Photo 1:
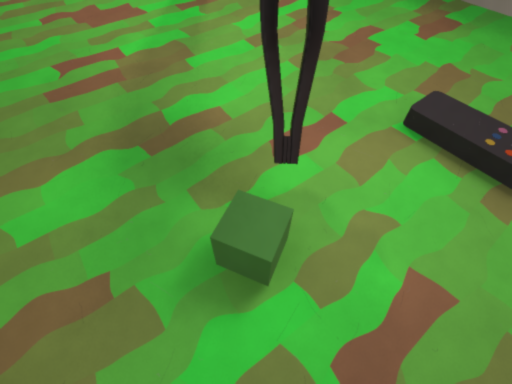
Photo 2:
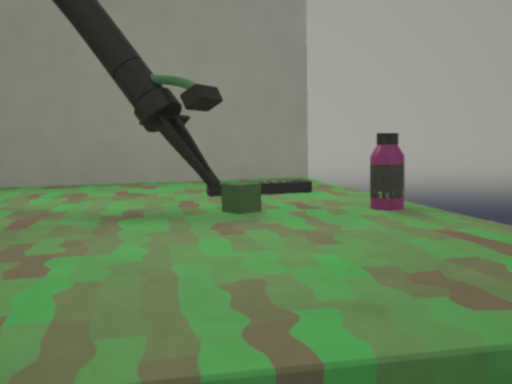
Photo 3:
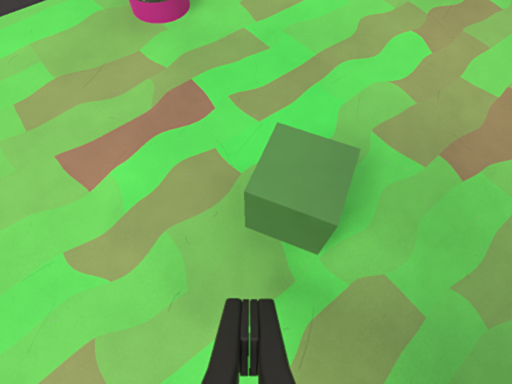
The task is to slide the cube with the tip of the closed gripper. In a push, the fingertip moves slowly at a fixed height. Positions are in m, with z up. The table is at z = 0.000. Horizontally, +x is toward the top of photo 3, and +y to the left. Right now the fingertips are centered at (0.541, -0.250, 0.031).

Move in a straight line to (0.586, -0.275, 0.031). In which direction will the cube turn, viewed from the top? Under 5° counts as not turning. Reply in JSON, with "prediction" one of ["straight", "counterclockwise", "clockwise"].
{"prediction": "counterclockwise"}

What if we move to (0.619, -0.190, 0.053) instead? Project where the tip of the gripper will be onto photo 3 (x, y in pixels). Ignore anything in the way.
(95, 92)

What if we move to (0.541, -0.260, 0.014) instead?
(274, 320)

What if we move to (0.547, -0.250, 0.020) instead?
(249, 301)

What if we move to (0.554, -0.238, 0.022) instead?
(216, 281)

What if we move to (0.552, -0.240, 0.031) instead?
(219, 282)
